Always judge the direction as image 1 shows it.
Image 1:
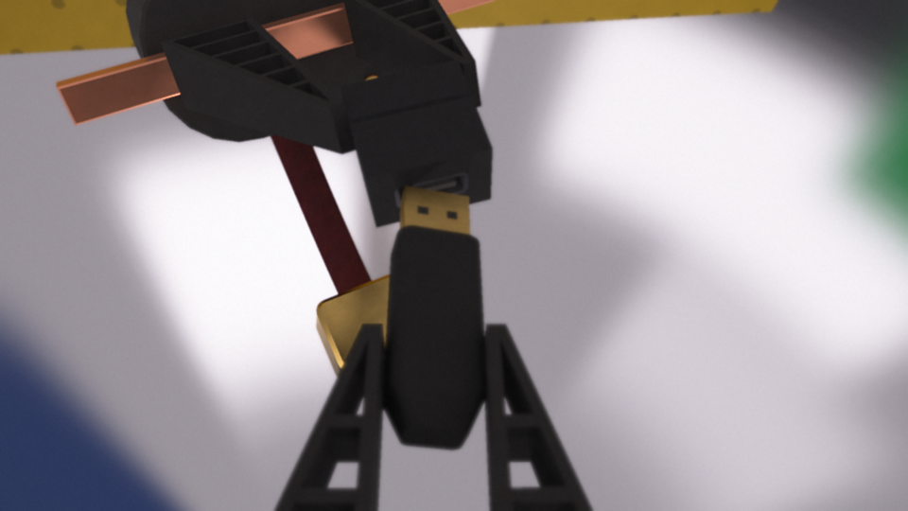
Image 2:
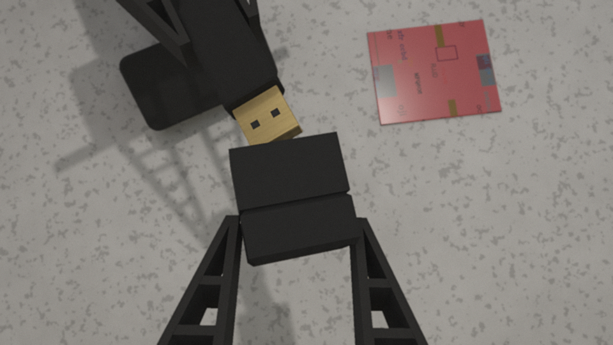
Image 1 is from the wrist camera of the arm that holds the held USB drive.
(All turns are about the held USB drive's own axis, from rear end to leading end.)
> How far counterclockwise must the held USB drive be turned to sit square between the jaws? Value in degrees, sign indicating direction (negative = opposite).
13

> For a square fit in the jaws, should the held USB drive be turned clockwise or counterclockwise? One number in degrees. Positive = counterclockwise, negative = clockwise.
13

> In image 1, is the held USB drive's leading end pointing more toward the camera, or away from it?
away
